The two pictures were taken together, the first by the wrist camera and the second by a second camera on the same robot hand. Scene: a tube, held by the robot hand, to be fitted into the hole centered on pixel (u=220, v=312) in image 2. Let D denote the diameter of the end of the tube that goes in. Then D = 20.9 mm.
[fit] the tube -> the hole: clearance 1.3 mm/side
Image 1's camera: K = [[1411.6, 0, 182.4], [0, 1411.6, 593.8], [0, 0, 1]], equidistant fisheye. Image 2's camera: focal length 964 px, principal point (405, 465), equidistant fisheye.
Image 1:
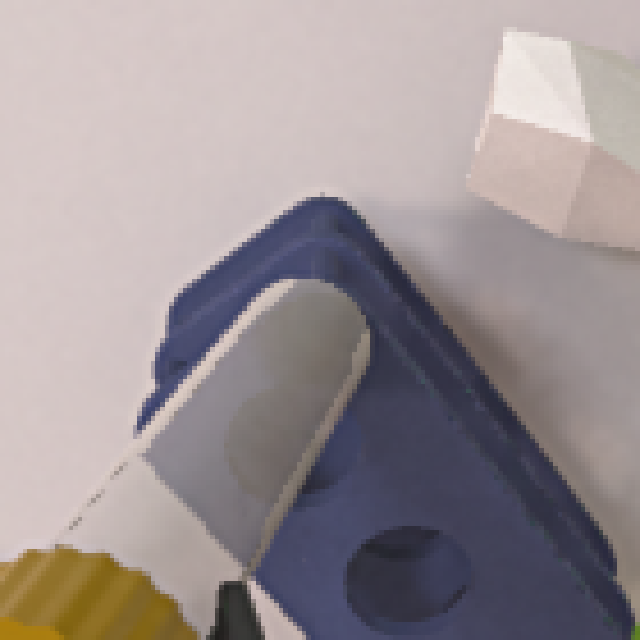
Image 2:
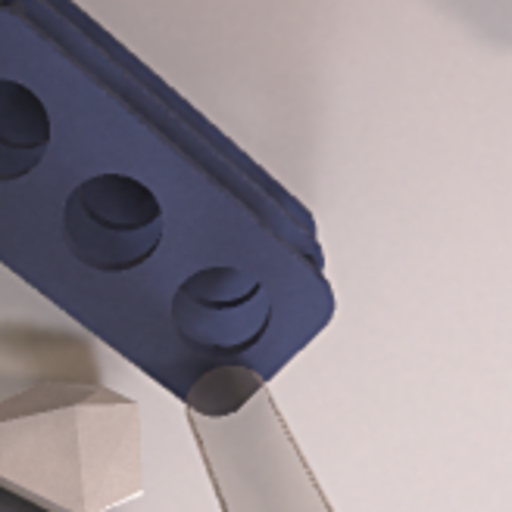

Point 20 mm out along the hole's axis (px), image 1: (291, 504)
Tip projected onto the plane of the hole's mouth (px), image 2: (226, 393)
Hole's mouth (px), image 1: (294, 448)
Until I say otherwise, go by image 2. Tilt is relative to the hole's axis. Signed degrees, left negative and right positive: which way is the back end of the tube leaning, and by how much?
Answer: +12°
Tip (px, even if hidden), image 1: (307, 338)
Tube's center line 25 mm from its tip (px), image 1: (269, 394)
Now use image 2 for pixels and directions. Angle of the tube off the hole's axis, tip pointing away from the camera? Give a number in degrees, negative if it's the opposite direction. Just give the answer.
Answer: 0
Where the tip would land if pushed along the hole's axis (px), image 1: (308, 328)
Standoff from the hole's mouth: 4 mm
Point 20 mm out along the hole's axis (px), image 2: (220, 350)
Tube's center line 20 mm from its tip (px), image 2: (246, 445)
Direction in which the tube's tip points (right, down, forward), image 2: [-0.37, -0.54, 0.75]
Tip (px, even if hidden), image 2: (226, 401)
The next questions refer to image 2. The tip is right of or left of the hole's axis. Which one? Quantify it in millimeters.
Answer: 1 mm right
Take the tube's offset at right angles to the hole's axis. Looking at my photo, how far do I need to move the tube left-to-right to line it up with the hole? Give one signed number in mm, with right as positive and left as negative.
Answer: -1 mm
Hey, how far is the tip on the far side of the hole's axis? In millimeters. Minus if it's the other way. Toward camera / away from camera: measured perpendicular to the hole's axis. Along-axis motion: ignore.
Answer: 22
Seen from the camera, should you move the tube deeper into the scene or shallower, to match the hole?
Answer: Shallower
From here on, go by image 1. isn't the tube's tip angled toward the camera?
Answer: no
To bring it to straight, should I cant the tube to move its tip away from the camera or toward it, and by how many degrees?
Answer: Tip toward the camera, 2°
